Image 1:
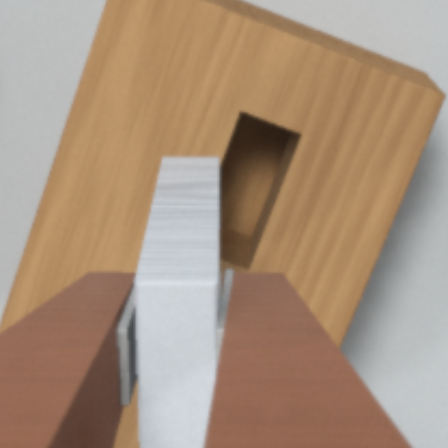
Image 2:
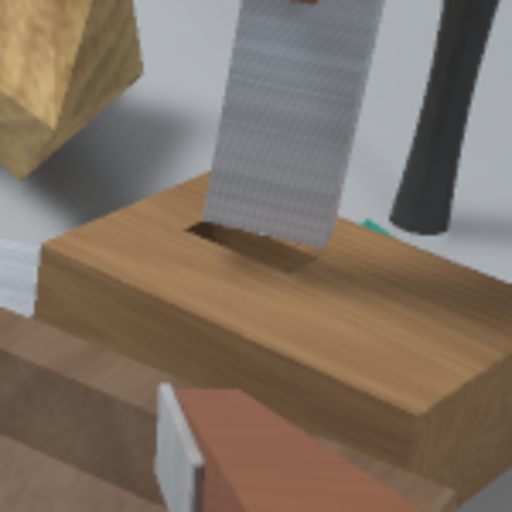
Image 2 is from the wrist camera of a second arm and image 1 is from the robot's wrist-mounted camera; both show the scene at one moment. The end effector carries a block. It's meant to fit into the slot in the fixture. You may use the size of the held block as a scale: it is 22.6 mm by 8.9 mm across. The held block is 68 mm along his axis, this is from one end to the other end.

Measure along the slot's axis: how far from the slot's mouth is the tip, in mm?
7.8 mm
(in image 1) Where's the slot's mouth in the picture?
[244, 191]
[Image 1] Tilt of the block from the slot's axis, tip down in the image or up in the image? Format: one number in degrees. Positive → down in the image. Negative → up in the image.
-1
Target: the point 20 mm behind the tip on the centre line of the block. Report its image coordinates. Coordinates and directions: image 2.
[288, 123]
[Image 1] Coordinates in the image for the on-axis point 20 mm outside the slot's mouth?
[241, 220]
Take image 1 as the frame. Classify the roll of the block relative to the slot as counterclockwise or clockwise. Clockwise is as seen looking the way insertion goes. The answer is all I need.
counterclockwise
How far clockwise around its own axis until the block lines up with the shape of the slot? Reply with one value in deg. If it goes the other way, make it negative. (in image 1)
21
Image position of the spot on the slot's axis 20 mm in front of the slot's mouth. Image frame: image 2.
[267, 145]
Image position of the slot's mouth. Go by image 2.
[250, 243]
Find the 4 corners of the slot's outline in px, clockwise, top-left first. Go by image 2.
[182, 229], [215, 214], [320, 258], [288, 274]
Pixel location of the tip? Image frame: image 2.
[267, 227]
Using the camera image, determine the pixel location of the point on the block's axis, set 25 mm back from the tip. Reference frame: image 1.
[188, 271]
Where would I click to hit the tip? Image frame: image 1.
[192, 227]
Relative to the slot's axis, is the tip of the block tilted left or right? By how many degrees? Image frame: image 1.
2° left
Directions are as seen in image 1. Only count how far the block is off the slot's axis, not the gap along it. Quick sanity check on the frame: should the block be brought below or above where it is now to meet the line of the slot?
Above
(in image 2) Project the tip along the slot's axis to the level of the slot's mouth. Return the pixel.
[260, 265]
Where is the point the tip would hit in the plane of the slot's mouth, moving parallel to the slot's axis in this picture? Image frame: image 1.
[195, 215]
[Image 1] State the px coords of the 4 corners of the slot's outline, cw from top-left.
[240, 110], [301, 134], [249, 270], [189, 248]
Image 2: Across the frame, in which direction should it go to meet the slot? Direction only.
left
